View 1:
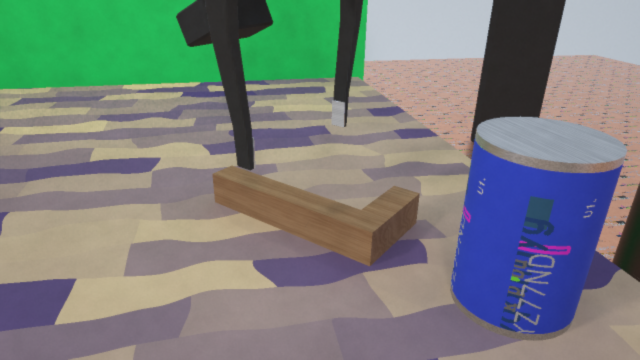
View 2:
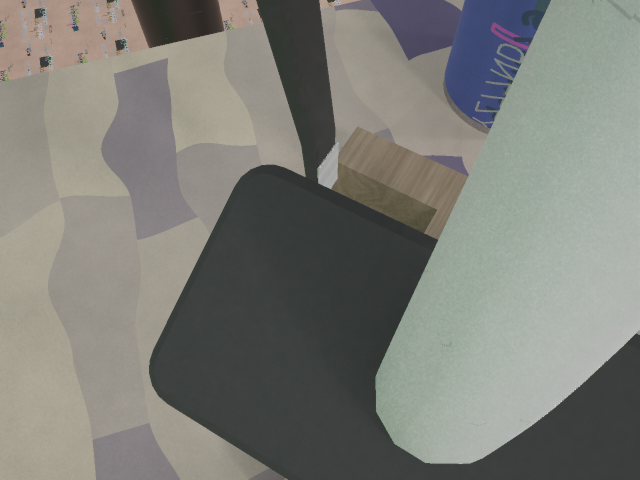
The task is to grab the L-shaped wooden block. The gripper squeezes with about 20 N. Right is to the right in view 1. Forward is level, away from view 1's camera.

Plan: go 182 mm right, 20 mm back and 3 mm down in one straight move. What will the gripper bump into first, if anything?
The can
